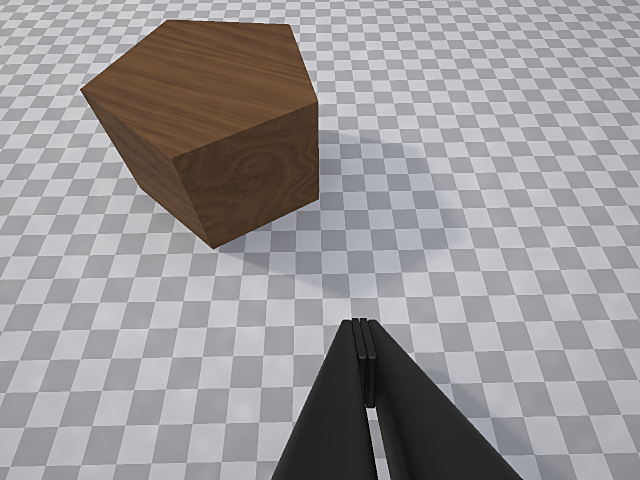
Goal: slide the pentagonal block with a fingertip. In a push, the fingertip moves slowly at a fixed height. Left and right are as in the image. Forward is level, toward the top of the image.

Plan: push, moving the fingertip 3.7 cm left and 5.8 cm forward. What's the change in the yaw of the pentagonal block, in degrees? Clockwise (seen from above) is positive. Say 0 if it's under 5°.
0
